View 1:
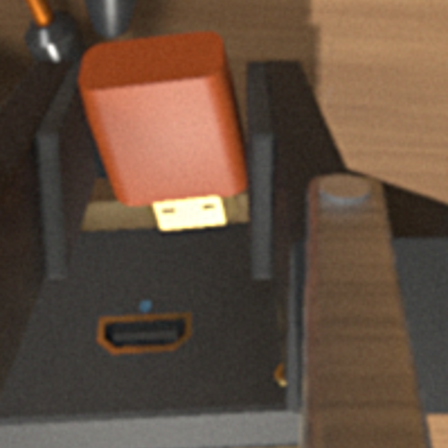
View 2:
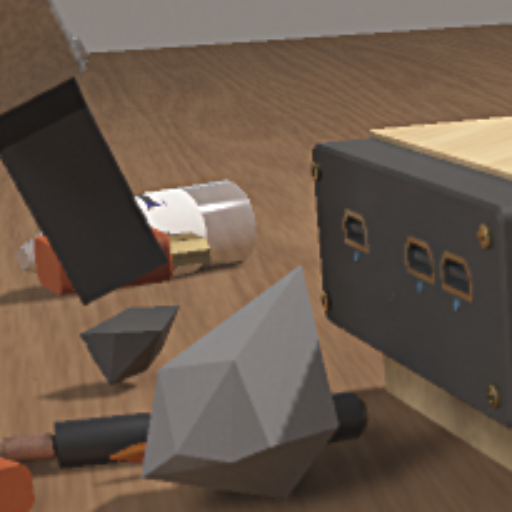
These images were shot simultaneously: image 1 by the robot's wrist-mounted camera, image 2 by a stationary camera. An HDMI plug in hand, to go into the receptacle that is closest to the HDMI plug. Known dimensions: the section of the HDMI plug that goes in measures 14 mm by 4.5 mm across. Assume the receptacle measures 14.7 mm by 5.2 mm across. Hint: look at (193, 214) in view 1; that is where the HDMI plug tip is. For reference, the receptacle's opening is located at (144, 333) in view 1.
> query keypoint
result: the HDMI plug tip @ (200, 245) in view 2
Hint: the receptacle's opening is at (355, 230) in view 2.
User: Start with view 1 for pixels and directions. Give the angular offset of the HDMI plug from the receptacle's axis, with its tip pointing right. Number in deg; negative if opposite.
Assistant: 5
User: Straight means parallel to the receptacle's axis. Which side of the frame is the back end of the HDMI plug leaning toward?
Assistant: Left
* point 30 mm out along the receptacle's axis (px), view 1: (121, 227)
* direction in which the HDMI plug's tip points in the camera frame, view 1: [0.16, 0.77, 0.62]
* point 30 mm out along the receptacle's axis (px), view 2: (212, 245)
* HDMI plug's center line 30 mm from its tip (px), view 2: (58, 264)
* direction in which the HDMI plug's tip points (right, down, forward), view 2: [0.91, -0.21, 0.37]
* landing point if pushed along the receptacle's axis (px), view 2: (340, 230)
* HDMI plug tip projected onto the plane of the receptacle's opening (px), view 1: (207, 322)
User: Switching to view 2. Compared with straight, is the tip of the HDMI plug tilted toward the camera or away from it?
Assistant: The tip is tilted 5° away from the camera.
